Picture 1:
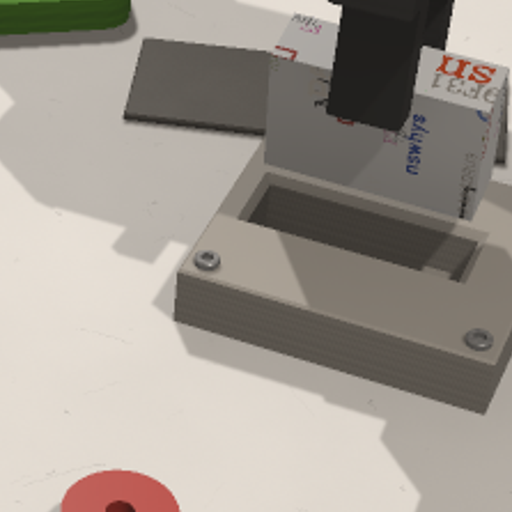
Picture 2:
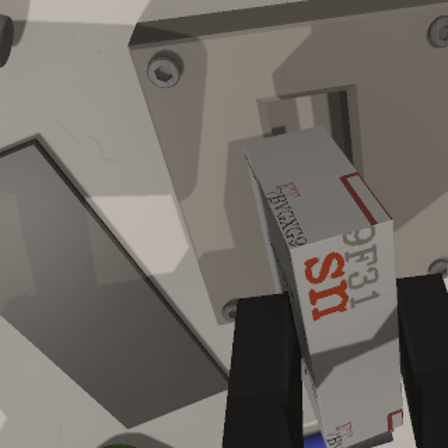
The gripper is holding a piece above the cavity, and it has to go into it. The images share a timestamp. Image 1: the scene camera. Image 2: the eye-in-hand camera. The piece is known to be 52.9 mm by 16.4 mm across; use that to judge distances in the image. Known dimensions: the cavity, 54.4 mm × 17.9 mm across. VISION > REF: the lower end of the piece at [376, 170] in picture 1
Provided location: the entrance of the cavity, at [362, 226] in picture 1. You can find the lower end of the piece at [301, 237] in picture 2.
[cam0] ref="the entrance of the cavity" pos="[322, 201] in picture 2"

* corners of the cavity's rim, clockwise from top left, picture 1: [271, 177], [480, 235], [459, 277], [246, 216]
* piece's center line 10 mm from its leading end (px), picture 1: [380, 141]
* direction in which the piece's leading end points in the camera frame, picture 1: [0.07, 0.67, 0.74]
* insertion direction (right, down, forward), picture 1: [0.01, 0.76, 0.65]
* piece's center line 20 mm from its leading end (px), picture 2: [328, 293]
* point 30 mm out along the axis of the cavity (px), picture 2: [345, 282]
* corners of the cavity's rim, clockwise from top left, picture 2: [267, 106], [348, 93], [365, 276], [301, 289]
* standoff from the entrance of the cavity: 12.5 mm
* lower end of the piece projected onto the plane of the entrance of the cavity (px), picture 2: [294, 207]
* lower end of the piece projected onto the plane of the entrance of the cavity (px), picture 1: [370, 210]

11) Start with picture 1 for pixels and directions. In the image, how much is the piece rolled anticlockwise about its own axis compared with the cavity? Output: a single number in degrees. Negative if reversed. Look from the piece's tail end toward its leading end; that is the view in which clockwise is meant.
0

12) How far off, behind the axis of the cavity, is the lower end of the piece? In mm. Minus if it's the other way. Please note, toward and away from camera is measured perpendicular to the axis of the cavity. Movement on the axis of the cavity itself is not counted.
+6.7

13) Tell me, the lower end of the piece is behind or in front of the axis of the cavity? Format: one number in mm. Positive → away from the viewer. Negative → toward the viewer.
+6.7

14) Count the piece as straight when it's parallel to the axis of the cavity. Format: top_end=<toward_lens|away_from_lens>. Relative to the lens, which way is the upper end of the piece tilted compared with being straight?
top_end=toward_lens

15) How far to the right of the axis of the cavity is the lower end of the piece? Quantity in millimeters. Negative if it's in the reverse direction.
+1.4

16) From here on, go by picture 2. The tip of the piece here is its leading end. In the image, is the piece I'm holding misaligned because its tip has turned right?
No
